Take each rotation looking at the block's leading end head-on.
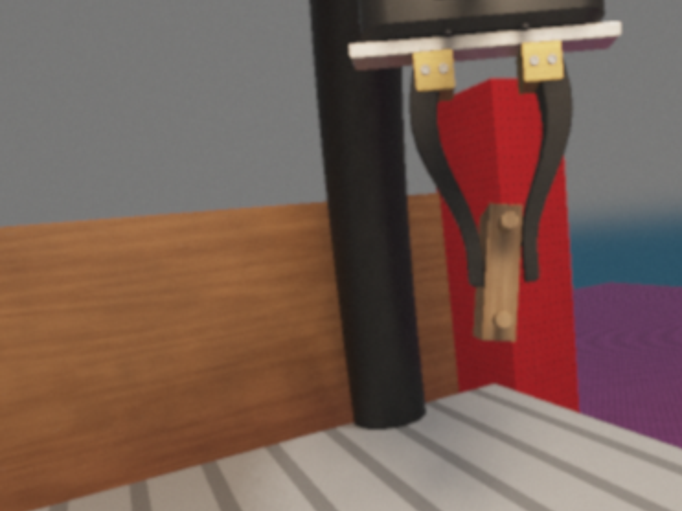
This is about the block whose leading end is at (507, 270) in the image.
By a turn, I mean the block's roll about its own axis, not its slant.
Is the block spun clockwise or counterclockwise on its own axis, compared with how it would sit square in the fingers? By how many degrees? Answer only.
9 degrees clockwise
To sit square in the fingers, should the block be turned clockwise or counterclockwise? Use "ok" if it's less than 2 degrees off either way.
counterclockwise
